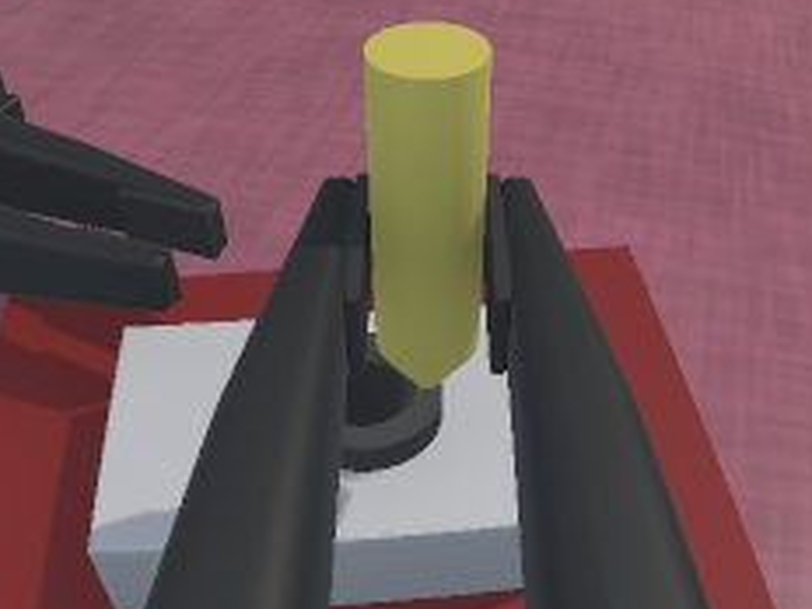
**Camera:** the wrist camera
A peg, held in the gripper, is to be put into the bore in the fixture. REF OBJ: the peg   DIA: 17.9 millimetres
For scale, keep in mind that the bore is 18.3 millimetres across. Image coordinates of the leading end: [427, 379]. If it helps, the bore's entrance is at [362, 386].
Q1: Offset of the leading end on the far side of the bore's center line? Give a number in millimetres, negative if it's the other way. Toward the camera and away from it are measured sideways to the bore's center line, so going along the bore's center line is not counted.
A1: -14.8
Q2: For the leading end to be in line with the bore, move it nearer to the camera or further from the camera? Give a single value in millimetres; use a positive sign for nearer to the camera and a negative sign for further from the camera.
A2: -14.8
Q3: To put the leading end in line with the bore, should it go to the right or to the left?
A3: left
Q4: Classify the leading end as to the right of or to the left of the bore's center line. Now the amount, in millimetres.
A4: 12.5 mm right
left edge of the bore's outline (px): [318, 387]
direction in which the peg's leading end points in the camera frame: [0.00, 0.79, 0.61]
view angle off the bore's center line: 43.3°
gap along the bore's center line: 17.1 mm
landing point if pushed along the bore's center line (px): [427, 439]
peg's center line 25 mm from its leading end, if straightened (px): [427, 274]
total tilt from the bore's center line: 0.0°
